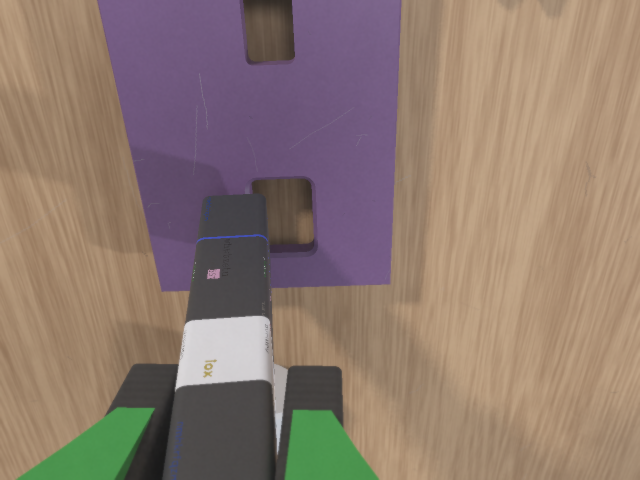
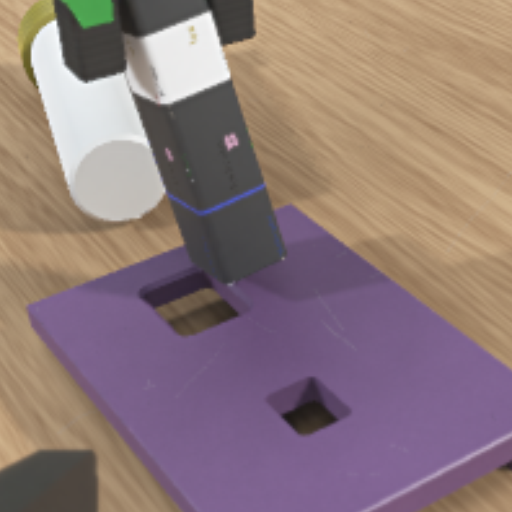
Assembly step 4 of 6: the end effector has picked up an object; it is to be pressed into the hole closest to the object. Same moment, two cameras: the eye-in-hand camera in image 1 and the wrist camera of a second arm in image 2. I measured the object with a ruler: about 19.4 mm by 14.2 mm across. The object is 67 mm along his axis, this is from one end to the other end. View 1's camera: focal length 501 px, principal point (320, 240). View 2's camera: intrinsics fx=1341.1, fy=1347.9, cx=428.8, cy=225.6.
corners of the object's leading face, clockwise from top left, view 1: (201, 195), (265, 192), (270, 257), (212, 261)
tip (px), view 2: (238, 258)
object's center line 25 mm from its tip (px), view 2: (199, 142)
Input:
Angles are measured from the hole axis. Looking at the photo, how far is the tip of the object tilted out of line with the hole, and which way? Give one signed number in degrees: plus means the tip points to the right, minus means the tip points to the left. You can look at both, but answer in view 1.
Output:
-8°
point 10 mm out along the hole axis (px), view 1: (279, 238)
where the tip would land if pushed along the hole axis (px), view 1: (240, 218)
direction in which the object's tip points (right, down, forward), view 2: [0.24, 0.88, 0.41]
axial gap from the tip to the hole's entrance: 5.3 mm
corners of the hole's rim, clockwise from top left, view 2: (138, 290), (206, 264), (253, 306), (183, 336)
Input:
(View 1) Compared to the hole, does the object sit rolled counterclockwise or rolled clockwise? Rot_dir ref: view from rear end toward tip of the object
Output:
clockwise
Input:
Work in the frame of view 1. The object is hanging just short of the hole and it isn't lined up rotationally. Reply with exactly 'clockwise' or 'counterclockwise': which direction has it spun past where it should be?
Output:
clockwise
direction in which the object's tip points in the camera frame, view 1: [-0.10, -0.62, 0.78]
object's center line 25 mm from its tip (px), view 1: (234, 305)
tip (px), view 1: (237, 228)
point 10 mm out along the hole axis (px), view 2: (187, 255)
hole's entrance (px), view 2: (195, 298)
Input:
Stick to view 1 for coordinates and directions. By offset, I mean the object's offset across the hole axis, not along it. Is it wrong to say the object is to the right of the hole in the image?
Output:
Yes
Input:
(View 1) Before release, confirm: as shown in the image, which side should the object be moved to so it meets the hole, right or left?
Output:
Right
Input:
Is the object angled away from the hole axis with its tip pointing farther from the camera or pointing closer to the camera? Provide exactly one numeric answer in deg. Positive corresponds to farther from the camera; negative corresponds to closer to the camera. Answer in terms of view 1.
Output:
-9
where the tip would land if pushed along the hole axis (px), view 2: (242, 281)
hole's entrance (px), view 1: (282, 219)
